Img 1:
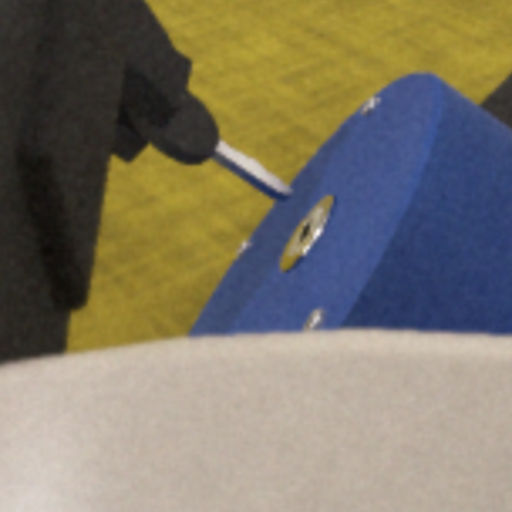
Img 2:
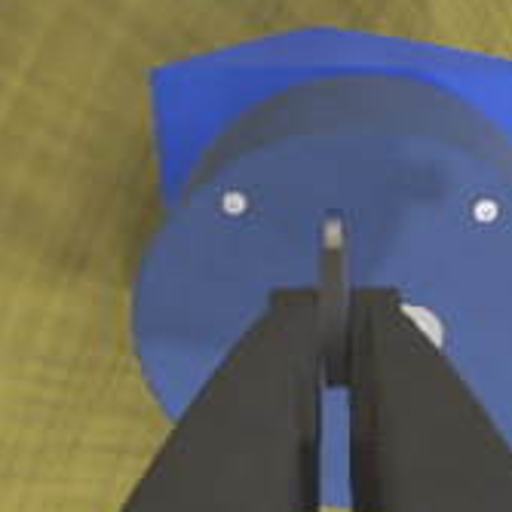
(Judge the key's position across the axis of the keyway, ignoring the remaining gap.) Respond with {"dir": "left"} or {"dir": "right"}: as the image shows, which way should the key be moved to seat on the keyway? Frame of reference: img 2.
{"dir": "right"}
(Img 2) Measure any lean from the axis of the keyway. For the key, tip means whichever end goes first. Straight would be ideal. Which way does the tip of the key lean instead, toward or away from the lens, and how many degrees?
Toward the lens, 8°
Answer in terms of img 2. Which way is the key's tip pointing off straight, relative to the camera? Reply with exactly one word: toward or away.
toward
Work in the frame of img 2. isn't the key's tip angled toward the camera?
yes
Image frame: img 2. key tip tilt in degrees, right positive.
-4
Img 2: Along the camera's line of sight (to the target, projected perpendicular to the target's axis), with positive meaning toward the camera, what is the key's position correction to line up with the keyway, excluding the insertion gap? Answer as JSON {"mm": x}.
{"mm": -31}
